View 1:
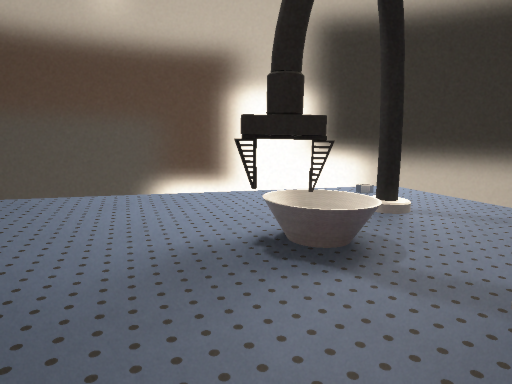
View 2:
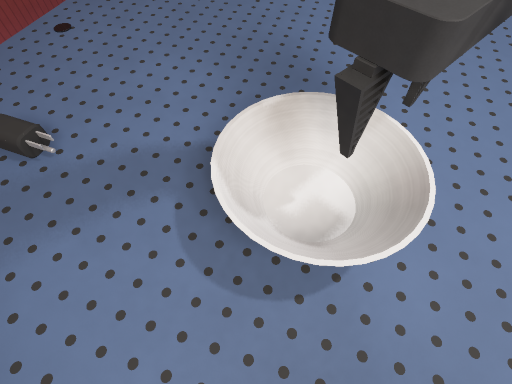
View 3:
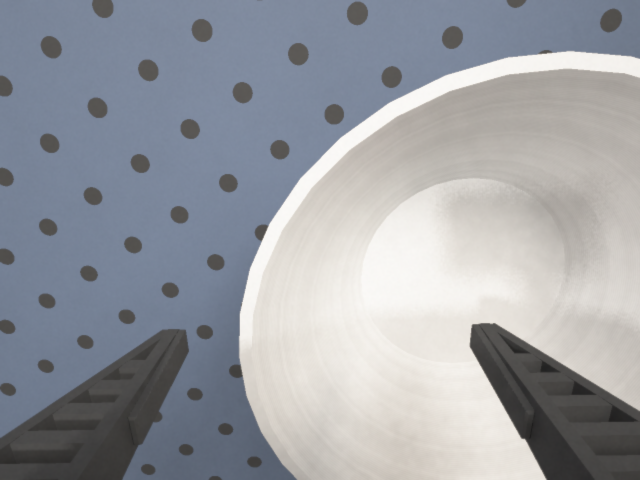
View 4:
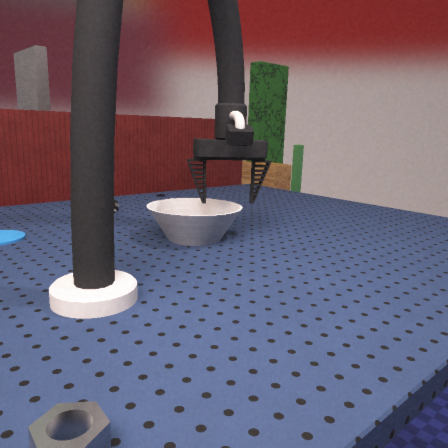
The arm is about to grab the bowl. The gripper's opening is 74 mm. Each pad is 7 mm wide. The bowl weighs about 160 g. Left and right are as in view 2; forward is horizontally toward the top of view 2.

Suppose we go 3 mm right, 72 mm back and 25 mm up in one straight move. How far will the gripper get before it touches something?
All the way
